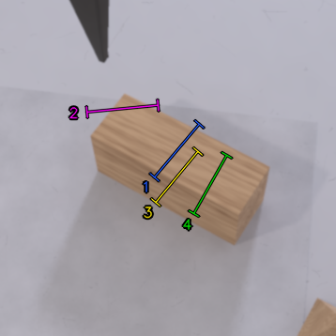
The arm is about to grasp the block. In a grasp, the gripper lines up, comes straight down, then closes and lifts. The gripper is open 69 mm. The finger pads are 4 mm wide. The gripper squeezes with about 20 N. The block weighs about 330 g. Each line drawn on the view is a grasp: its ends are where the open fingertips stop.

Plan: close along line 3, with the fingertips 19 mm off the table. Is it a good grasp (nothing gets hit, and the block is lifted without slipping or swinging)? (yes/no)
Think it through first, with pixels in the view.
Open fingertips: [155, 202] and [197, 151]
Way in: clear.
The fingers overlap it by 44 mm from their tips.
Width at the pads: 56 mm
Once gripped, the pads press on it head-on.
Weight: about 330 g
Center of mass: [179, 169], 1 mm horizontally from the middle of where it's gripped
The pads can hold that.
Answer: yes
